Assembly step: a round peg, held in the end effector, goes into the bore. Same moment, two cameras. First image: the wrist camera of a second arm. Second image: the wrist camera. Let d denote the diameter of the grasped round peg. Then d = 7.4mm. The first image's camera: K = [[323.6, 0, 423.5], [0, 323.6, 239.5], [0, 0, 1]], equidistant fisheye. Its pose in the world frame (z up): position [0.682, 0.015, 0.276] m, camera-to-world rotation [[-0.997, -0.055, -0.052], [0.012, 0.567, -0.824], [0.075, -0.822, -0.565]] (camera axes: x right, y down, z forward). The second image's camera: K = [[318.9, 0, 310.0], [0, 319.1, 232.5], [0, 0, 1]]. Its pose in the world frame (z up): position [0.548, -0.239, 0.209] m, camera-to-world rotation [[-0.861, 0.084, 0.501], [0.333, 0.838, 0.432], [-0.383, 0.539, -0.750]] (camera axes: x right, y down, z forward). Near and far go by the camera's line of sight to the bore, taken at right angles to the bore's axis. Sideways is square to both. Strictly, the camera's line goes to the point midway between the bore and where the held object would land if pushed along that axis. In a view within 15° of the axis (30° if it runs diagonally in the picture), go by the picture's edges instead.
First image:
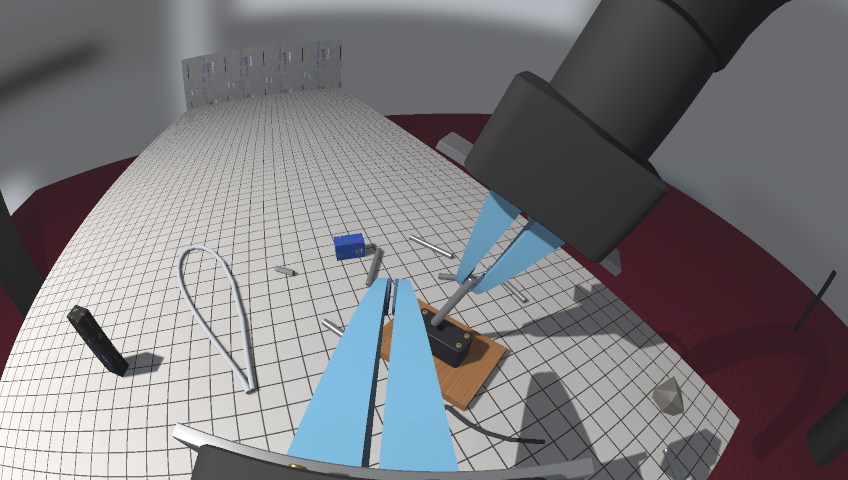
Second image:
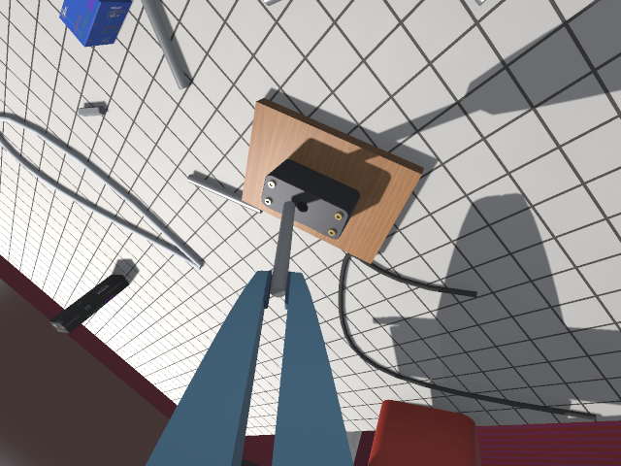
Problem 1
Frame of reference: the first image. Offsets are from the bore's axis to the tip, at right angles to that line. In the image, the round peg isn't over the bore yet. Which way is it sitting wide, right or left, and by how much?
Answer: Left, 7.0 mm
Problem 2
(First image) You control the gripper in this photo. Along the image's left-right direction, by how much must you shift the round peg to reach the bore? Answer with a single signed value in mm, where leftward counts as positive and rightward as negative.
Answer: -7.0 mm
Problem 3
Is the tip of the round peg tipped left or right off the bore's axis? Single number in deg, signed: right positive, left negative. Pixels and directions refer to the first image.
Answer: -20
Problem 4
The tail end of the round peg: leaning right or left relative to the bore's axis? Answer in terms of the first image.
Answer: right
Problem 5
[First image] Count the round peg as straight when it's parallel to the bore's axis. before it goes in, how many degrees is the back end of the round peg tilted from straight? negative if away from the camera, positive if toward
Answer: +7°
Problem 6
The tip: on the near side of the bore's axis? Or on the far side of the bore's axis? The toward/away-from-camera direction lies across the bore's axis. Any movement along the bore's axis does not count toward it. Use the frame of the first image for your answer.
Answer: far side
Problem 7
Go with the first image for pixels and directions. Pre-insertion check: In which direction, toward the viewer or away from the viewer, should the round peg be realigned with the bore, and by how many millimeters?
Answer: Toward the viewer, 2.2 mm
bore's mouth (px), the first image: (441, 328)
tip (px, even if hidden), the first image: (434, 322)
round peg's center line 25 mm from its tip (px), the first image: (446, 308)
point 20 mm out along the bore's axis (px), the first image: (444, 312)
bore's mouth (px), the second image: (302, 206)
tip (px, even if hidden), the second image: (289, 205)
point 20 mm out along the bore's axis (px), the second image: (288, 223)
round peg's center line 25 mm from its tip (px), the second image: (286, 231)
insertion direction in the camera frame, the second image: [0.38, -0.54, 0.75]
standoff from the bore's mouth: 3.1 mm
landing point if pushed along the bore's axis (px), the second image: (291, 203)
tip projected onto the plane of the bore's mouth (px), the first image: (434, 325)
